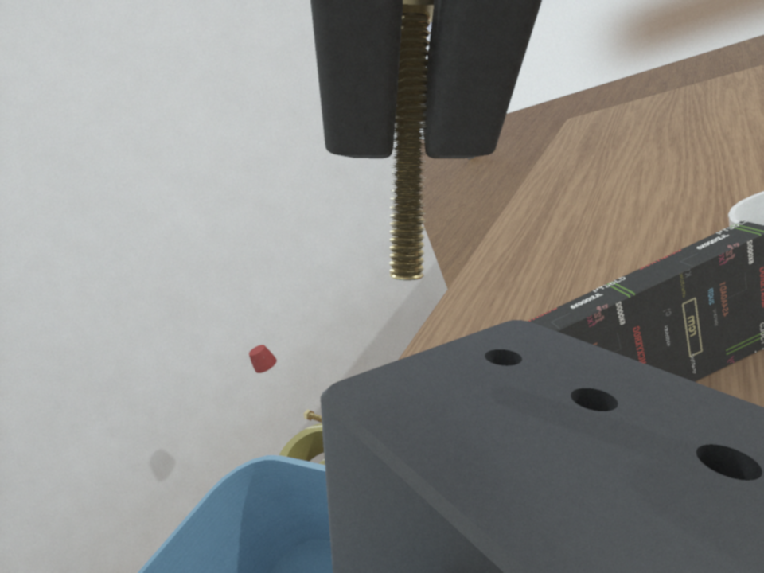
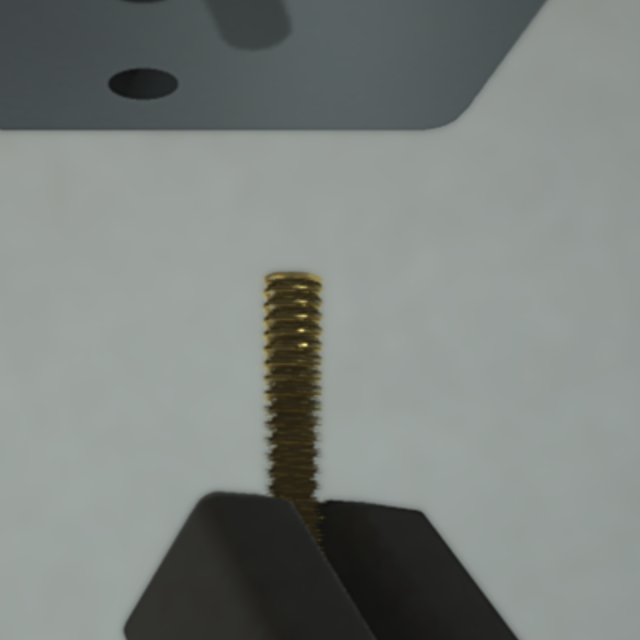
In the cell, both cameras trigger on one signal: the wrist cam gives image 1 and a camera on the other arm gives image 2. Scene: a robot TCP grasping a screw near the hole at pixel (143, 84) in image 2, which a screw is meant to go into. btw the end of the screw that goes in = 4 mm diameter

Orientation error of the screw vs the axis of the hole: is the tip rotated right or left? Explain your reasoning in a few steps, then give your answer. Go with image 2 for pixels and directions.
Tip at (292, 277)
10 mm back along its center line: (292, 444)
If it were straight, that would be at (304, 444)
The difference has a component of 11.0 px left
At about 17.12 px/mm, that's 11.0 / 17.12 = 0.6 mm
Its tail end leans asin(0.6 / 10) = 3° that way, so its tip points right
So: Right

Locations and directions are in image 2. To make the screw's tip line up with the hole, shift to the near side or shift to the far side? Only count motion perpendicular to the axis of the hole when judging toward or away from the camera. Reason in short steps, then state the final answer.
Image 2: tip at (292, 277), hole at (143, 84)
Image 1: tip at (406, 276), hole at (503, 357)
Let g be the gap along the axis, d the offset away from image 2's camera, and s the offset to the right in image 2
s ≈ 8.9 mm
In image 2 it looks 12.2 mm out along the axis: 0.89 g + 0.45 d - 0.04 s = 12.2
In image 1 it looks -11.1 mm across the axis (right is positive): -0.83 d - 0.56 s = -11.1
Solving: g = 10.4 mm, d = 7.4 mm
So: Near side

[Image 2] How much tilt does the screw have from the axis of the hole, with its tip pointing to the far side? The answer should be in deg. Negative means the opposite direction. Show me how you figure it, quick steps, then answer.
If it were straight, the screw would be seen about 75° from end-on
It's seen about 77° from end-on
Its tail end leans 77 - 75 = 2° to the far side, so its tip points to the near side
So: -2
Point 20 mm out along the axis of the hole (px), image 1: (514, 187)
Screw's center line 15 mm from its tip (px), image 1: (408, 137)
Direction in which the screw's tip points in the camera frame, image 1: [0.00, 0.97, 0.24]
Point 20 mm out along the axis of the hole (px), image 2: (143, 424)
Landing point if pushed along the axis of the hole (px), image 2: (282, 128)
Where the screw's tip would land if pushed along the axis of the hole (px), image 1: (406, 359)

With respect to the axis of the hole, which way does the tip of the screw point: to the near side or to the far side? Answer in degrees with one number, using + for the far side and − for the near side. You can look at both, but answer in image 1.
-4

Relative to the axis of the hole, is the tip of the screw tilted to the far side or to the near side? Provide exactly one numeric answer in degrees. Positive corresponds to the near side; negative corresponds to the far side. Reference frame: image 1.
+4

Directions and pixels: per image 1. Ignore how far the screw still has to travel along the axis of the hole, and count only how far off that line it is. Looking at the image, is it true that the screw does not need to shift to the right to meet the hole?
No

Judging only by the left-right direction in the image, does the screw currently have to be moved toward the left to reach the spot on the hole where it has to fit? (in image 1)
No
